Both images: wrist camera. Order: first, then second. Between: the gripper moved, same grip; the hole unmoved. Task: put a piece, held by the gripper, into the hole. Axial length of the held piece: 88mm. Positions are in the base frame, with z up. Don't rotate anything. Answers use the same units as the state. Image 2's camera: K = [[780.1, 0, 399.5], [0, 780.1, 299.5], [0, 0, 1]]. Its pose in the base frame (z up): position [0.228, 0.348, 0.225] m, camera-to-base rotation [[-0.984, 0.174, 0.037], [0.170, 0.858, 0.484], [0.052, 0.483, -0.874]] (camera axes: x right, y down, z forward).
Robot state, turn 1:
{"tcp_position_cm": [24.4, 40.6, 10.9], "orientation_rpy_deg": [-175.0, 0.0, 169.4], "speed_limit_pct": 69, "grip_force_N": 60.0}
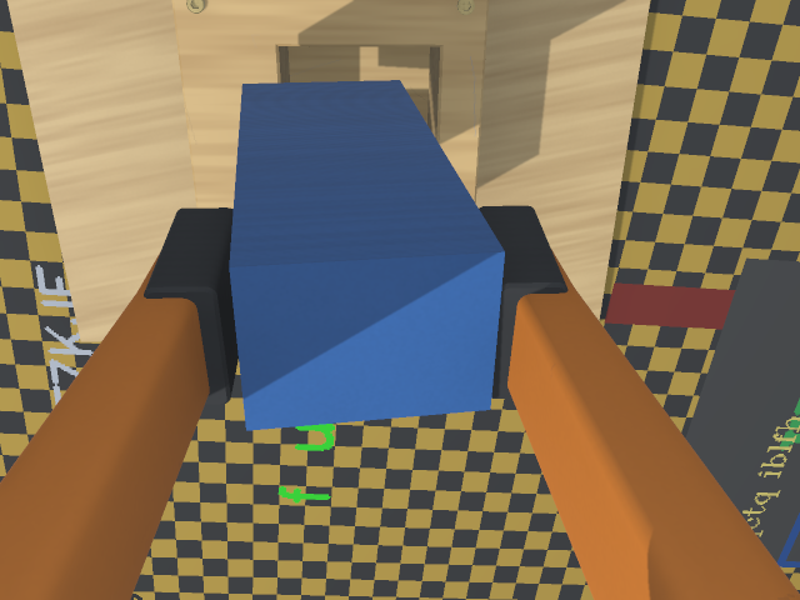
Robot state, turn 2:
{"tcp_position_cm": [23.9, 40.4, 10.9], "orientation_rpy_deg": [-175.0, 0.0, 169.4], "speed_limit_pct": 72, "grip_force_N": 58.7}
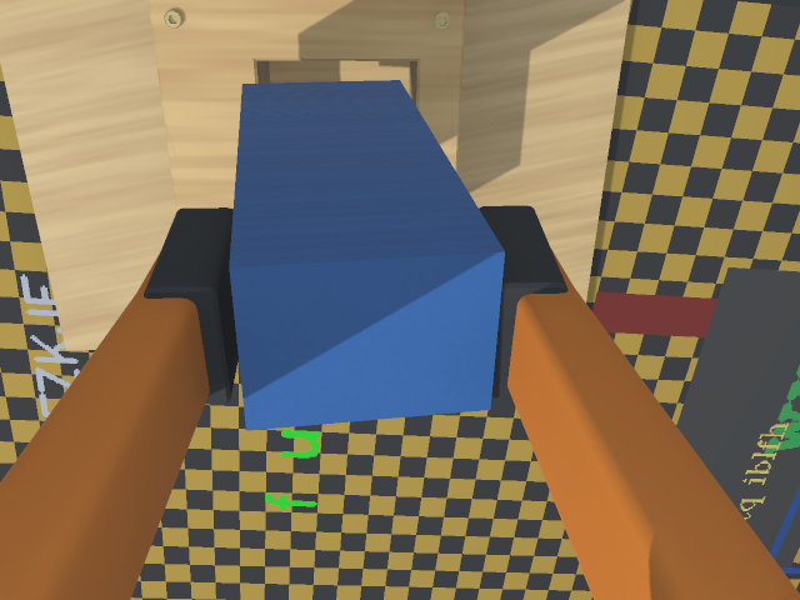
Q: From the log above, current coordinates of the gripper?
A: [23.9, 40.4, 10.9]
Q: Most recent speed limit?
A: 72%
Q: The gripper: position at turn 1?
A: [24.4, 40.6, 10.9]
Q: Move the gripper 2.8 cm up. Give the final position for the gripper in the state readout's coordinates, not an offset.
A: [23.9, 40.4, 13.7]
